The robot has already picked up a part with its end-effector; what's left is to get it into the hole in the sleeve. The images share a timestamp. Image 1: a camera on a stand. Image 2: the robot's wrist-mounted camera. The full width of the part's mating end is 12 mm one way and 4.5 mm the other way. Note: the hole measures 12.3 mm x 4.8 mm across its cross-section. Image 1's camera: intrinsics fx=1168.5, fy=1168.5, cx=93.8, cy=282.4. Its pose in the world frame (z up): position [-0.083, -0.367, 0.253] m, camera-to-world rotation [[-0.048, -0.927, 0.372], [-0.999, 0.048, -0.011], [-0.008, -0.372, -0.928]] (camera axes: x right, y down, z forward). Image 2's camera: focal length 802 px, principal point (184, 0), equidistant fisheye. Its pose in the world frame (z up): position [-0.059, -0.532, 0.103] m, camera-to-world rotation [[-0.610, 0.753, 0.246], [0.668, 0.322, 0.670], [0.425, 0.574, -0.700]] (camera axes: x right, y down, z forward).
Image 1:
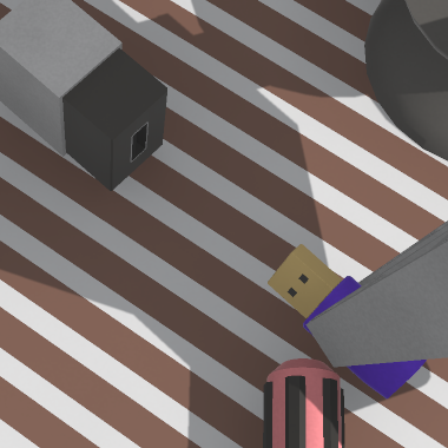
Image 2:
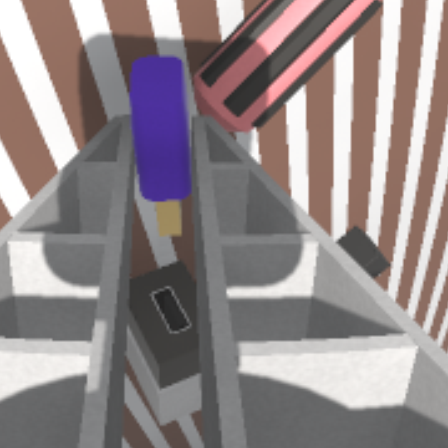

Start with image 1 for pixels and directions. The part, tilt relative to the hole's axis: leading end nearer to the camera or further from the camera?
nearer

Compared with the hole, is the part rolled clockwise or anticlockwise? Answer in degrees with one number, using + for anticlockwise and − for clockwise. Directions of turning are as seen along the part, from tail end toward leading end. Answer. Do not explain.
-24.4

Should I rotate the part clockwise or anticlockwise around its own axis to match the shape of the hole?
anticlockwise

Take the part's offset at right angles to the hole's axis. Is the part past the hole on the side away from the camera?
No

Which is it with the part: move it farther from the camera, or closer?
Move it farther from the camera, 1.3 mm.
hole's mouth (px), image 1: (139, 142)
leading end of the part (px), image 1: (283, 263)
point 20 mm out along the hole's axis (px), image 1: (202, 196)
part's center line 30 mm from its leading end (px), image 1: (387, 356)
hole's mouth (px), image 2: (170, 310)
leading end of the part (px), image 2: (170, 213)
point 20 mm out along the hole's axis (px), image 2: (169, 269)
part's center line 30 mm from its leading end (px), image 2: (159, 106)
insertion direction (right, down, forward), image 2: [0.00, 0.77, 0.63]
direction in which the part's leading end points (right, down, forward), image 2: [0.05, 0.82, 0.57]
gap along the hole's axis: 44.1 mm
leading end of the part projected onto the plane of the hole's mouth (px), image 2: (173, 314)
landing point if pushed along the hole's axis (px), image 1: (139, 139)

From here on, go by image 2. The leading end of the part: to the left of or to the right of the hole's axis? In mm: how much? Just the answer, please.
right, 0.6 mm
